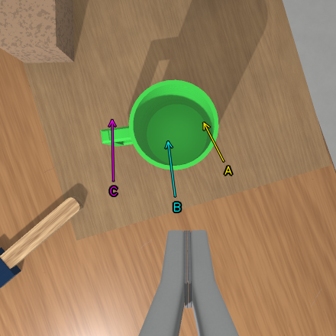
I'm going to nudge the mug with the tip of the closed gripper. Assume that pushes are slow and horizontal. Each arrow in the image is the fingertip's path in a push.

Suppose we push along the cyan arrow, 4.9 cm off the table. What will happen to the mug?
It slides along with almost no turn.
